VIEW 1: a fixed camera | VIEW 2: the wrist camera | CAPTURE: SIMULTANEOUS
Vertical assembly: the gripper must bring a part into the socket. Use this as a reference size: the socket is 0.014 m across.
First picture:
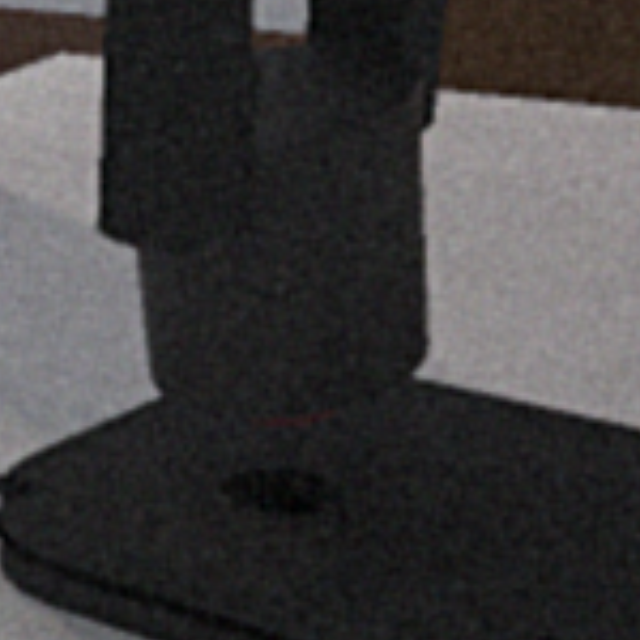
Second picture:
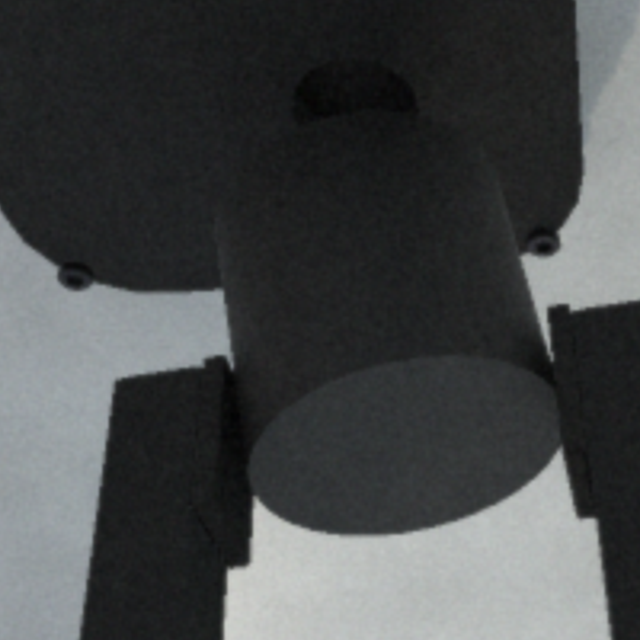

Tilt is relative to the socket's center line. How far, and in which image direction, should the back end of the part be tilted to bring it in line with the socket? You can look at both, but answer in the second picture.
11.1° to the left
